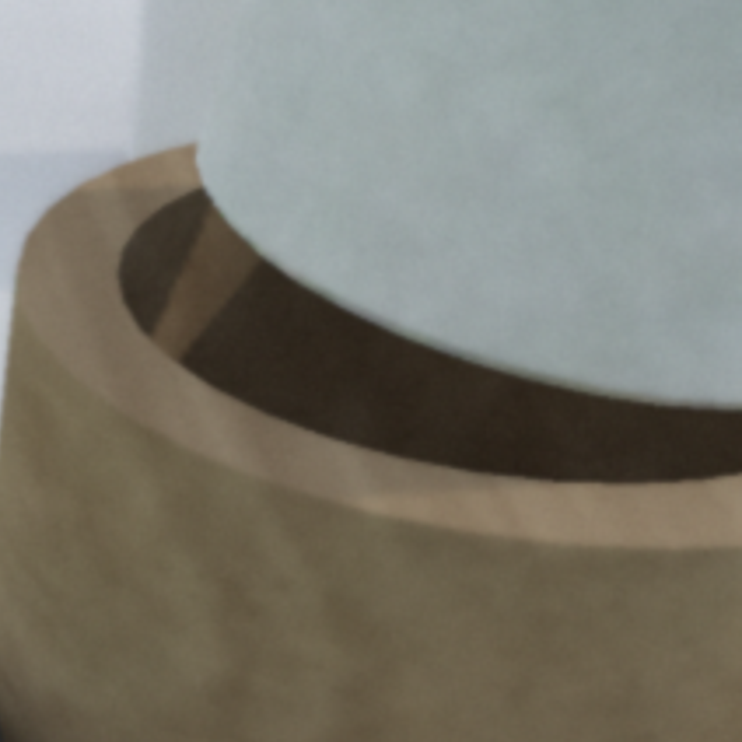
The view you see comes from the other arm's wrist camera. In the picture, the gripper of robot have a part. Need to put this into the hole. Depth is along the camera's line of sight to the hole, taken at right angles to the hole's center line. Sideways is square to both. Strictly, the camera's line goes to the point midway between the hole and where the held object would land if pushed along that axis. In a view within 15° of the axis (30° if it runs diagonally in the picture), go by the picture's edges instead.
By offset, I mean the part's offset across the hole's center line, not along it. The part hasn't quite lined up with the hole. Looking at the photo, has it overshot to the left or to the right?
It has overshot to the right.

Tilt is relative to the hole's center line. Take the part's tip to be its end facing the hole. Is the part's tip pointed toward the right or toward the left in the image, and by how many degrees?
Toward the left, 7°

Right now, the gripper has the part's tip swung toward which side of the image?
Left

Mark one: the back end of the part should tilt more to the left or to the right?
left
